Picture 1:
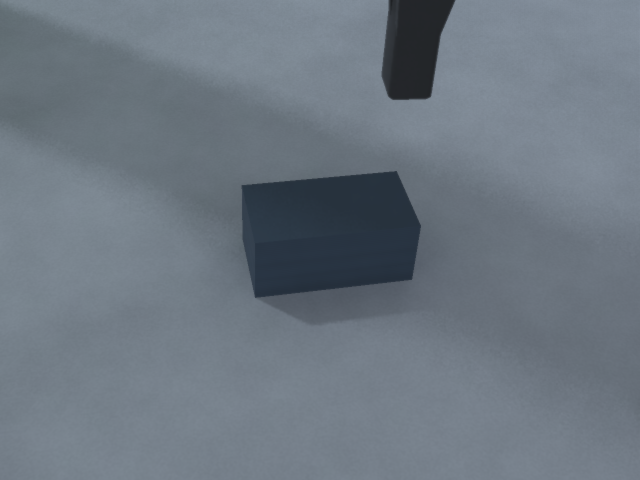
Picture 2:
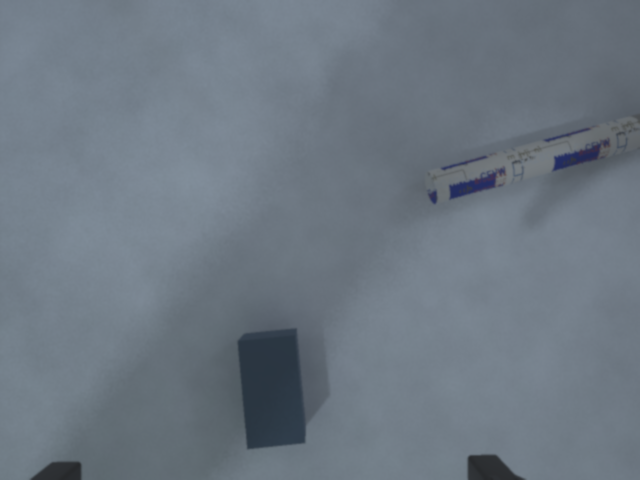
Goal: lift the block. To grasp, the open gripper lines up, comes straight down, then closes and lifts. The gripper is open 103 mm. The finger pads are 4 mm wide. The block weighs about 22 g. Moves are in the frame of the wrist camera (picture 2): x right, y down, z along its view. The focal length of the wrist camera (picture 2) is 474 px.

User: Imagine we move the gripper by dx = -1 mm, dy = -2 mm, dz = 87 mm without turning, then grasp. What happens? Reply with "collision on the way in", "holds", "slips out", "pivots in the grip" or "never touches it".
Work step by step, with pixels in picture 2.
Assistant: Open fingertips: [177, 375] and [405, 372]
Their height above the table: 13 mm
Way in: clear.
The fingers overlap it by 8 mm from their tips.
Width at the pads: 25 mm
Once gripped, the pads press on it head-on.
Weight: about 22 g
Center of mass: [273, 385], 6 mm horizontally from the middle of where it's gripped
The pads can hold that.
Answer: holds

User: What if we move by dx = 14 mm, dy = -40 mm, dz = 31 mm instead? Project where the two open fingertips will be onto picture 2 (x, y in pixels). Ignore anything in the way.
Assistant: [170, 307] and [478, 303]
